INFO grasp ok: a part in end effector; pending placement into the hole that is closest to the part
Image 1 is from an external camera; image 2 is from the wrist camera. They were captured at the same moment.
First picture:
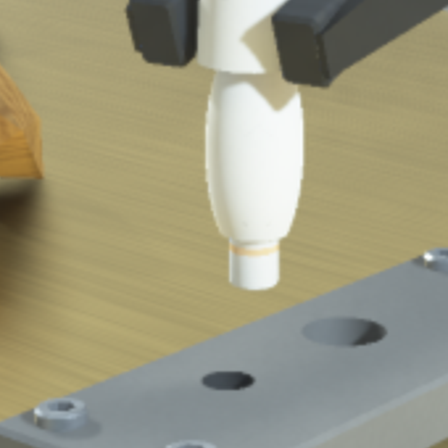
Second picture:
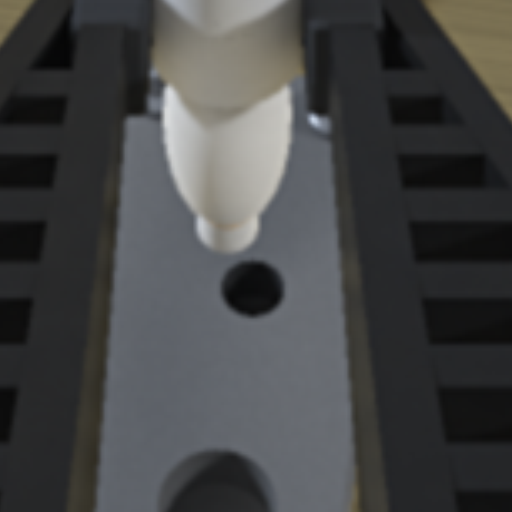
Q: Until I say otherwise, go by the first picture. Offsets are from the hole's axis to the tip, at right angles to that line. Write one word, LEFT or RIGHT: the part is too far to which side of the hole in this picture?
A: RIGHT
